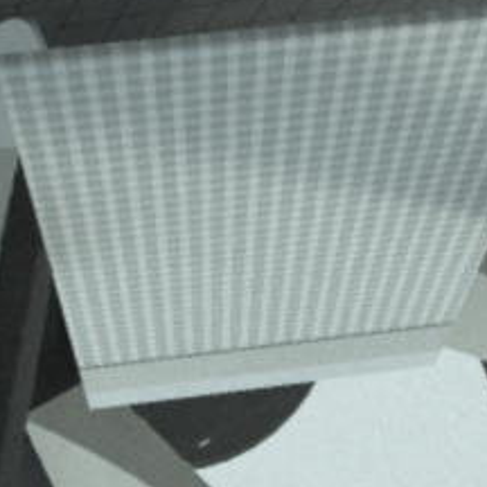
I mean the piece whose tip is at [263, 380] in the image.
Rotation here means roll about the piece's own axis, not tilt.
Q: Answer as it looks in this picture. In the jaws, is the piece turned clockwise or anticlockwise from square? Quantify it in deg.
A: 8 deg anticlockwise

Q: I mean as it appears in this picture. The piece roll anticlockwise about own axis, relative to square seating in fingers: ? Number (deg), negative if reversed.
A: 8

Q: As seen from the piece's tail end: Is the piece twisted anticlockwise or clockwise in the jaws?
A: Anticlockwise

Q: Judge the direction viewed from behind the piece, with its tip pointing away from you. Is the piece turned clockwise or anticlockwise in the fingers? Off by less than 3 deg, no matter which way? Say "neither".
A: Anticlockwise
